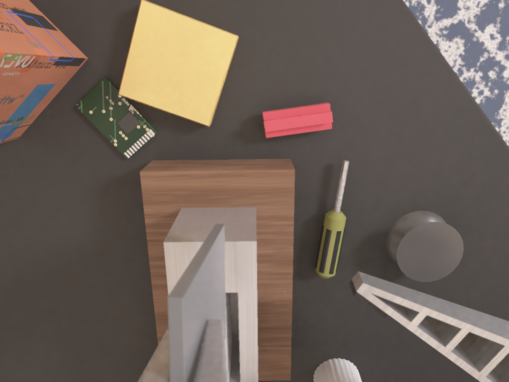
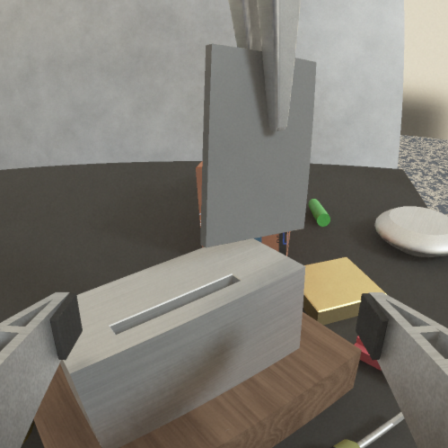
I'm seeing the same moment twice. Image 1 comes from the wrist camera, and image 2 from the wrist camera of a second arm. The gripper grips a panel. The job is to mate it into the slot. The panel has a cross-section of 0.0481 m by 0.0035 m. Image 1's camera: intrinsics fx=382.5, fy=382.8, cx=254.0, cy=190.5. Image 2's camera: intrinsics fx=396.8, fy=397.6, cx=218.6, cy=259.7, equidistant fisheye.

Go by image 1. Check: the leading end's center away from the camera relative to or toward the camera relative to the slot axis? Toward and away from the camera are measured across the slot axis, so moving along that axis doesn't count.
Toward
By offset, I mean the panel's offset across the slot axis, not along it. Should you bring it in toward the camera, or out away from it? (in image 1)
Out away from it
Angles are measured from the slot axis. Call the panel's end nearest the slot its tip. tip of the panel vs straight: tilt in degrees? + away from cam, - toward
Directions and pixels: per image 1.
+8.1°
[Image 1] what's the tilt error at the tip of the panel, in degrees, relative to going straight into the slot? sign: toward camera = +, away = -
-8.1°
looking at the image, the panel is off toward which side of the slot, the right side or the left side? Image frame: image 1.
the left side
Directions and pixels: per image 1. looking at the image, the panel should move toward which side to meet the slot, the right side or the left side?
the right side
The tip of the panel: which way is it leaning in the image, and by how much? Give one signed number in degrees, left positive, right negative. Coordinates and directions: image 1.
-4.3°
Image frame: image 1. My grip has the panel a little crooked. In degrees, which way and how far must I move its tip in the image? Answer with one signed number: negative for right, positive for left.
4.3°
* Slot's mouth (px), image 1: [233, 340]
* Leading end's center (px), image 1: [220, 281]
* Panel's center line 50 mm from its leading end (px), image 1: [194, 352]
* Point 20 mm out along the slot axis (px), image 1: [230, 372]
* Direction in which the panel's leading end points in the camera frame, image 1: [0.06, -0.16, 0.99]
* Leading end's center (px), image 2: [256, 236]
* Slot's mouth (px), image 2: [178, 301]
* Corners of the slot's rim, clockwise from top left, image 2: [109, 325], [232, 274], [240, 280], [115, 334]
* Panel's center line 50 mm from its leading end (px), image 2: [264, 102]
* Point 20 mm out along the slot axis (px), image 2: [171, 250]
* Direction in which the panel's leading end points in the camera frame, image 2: [-0.03, 0.93, 0.37]
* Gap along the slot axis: 11.6 mm
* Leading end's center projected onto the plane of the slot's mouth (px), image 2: [257, 262]
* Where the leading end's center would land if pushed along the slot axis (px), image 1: [223, 267]
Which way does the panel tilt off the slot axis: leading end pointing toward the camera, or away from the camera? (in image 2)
Toward
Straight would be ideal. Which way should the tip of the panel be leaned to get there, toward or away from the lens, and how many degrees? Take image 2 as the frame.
Away from the lens, 7.5°
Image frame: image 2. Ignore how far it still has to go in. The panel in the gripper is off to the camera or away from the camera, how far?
Away from the camera, 23.5 mm.
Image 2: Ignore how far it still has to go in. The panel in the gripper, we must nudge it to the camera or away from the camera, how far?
To the camera, 23.5 mm.
